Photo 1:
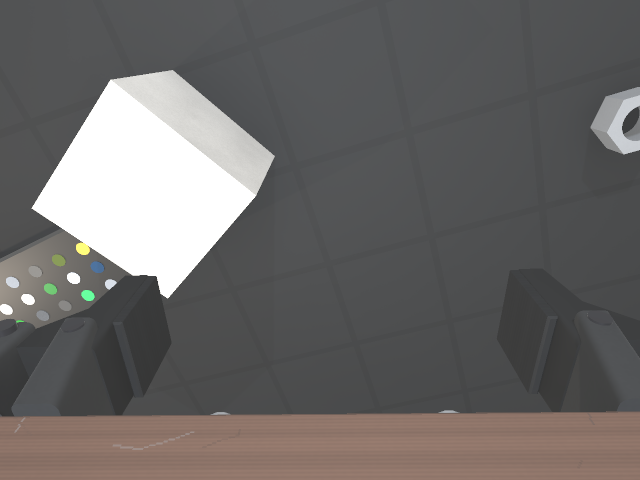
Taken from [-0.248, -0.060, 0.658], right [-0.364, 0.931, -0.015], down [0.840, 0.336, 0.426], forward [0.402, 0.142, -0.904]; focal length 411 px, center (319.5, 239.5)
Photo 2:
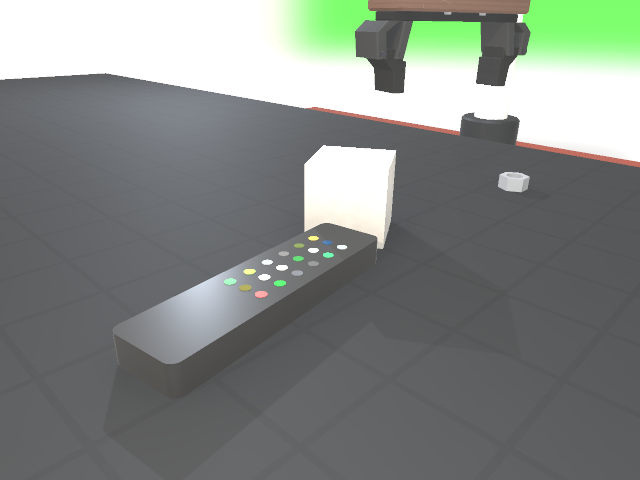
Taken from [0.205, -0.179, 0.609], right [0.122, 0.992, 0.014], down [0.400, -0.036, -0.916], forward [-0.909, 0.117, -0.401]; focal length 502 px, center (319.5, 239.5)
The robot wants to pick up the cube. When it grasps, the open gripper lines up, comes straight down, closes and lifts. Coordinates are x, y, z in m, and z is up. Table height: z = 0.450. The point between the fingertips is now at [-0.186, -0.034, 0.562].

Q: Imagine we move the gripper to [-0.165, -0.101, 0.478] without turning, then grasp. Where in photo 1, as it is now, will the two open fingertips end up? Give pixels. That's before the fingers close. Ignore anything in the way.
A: [76, 197] and [279, 192]

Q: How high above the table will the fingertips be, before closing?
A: 0.028 m

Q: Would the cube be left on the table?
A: No
